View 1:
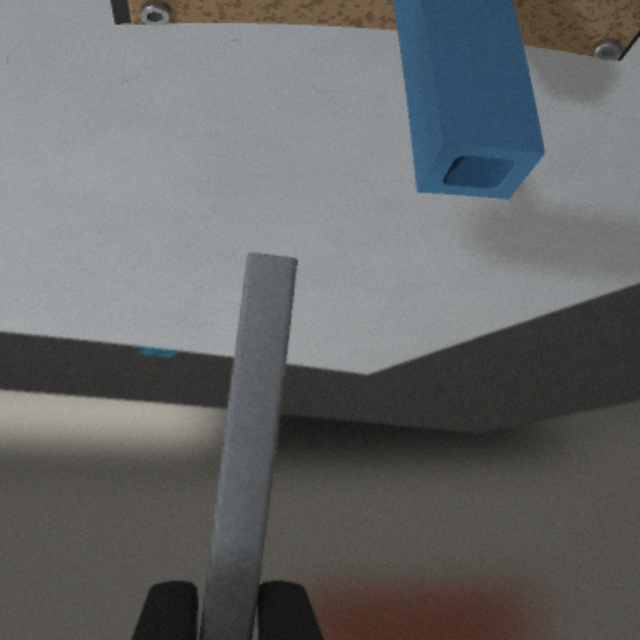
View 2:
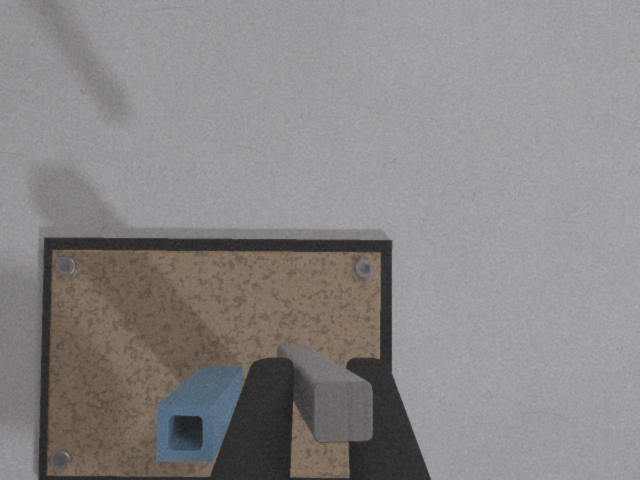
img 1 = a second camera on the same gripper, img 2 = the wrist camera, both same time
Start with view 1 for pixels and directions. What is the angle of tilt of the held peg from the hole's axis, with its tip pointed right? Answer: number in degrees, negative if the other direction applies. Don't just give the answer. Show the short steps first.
Tip at (271, 262)
50 mm back along its center line: (229, 609)
If it were straight, that would be at (274, 614)
The difference has a component of 47.5 px left
At about 7.17 px/mm, that's 47.5 / 7.17 = 6.6 mm
Its tail end leans asin(6.6 / 50) = 8° that way, so its tip points right
Final answer: 8
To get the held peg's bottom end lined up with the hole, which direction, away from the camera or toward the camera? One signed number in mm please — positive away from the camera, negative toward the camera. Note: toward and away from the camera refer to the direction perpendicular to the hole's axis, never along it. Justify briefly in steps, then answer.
View 1: tip at (271, 262), hole at (478, 173)
View 2: tip at (292, 360), hole at (185, 433)
Let g be the gap along the axis, d the offset away from view 1's camera, and s the offset to the right in view 1
s ≈ -29.4 mm
In view 1 it looks 9.2 mm out along the axis: 0.89 g + 0.46 d + 0.08 s = 9.2
In view 2 it looks 8.8 mm across the axis (right is positive): -0.77 d - 0.63 s = 8.8
Solving: g = 6.5 mm, d = 12.6 mm
Final answer: -12.6
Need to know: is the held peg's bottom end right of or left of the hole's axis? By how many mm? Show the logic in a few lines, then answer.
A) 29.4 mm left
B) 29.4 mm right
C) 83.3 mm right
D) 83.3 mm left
Tip at (271, 262), hole at (478, 173)
Gap along the axis ≈ 6.4 mm
Pushed straight in, it lands at (270, 223)
Its miss has a component of 211.9 px left
Scale that way ≈ 7.21 px/mm
Offset = 211.9 / 7.21 = 29.4 mm
Final answer: A
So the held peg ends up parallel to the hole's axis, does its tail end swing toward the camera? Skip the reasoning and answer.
Yes
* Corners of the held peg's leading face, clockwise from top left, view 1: (247, 251), (298, 257), (294, 273), (246, 267)
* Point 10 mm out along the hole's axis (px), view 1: (487, 242)
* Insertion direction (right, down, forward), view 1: [0.00, -0.99, 0.13]
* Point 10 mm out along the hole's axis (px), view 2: (176, 444)
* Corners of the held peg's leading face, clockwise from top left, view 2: (277, 344), (308, 344), (308, 375), (277, 376)
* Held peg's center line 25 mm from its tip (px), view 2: (303, 370)
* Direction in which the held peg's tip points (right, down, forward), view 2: [-0.12, 0.10, 0.99]
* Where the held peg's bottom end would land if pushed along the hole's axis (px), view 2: (293, 356)
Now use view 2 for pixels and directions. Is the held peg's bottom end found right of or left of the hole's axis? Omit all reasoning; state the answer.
Right
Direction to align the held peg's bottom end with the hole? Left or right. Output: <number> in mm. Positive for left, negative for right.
26.2
